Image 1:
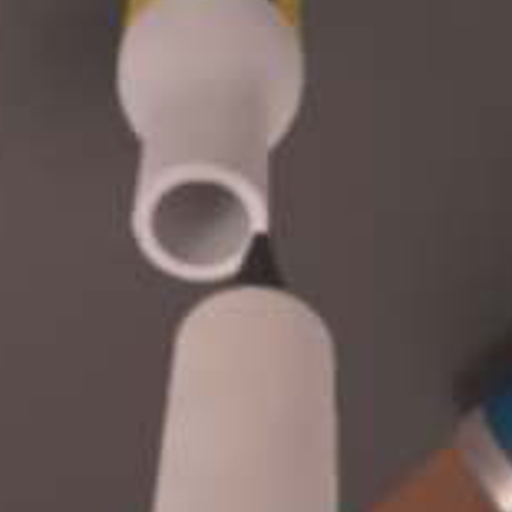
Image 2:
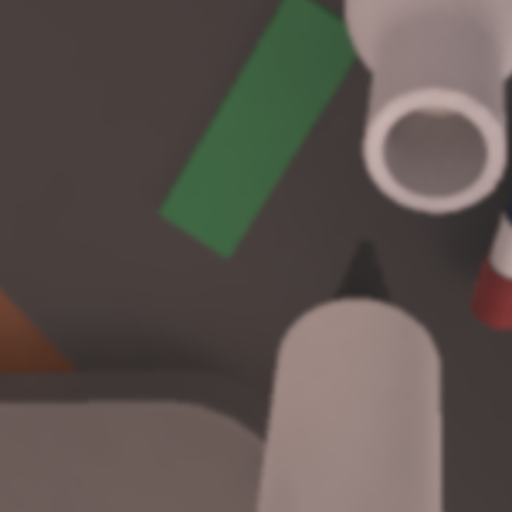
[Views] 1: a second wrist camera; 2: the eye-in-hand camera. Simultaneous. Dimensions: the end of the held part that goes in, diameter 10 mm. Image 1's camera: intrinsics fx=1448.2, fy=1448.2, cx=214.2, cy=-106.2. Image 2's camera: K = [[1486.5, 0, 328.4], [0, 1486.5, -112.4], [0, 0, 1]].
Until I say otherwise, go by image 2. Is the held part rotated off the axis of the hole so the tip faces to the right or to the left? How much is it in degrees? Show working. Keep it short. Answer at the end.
Tip at [366, 247]
30 mm back along its center line: [355, 425]
If it were straight, that would be at [345, 429]
The difference has a component of 9.6 px to the right
At about 10.4 px/mm, that's 9.6 / 10.4 = 0.9 mm
Its rear end leans asin(0.9 / 30) = 2° that way, so its tip points to the left
=> Left, 2°
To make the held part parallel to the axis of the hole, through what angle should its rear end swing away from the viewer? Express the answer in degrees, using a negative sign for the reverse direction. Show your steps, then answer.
If it were straight, the held part would be seen about 35° from end-on
It's seen about 34° from end-on
Its rear end leans 35 - 34 = 1° toward the viewer, so its tip points away from the viewer
=> 1
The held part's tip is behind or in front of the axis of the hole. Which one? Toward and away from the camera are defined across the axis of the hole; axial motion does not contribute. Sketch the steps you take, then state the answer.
Image 2: tip at [366, 247], hole at [434, 152]
Image 1: tip at [260, 237], hole at [200, 223]
Let g be the gap along the axis, d the offset away from image 2's camera, and s the offset to the right in image 2
s ≈ -7.2 mm
In image 2 it looks 11.1 mm out along the axis: 0.52 g + 0.85 d + 0.03 s = 11.1
In image 1 it looks 1.1 mm out along the axis: 0.53 g - 0.85 d + 0.01 s = 1.1
Solving: g = 11.9 mm, d = 6.0 mm
=> Behind
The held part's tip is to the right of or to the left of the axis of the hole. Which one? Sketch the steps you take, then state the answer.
Tip at [366, 247], hole at [434, 152]
Gap along the axis ≈ 11.9 mm
Pushed straight in, it lands at [372, 190]
Its miss has a component of 59.0 px to the left
Scale that way ≈ 8.24 px/mm
Offset = 59.0 / 8.24 = 7.2 mm
=> Left
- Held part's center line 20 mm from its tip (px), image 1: [254, 345]
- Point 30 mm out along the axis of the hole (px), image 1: [190, 375]
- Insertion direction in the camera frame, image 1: [0.03, -0.33, 0.94]
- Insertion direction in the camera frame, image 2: [0.09, -0.36, 0.93]
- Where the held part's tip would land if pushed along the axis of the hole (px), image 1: [259, 185]
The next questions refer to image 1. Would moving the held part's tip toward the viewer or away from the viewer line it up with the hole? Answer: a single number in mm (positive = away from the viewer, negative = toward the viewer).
5.9
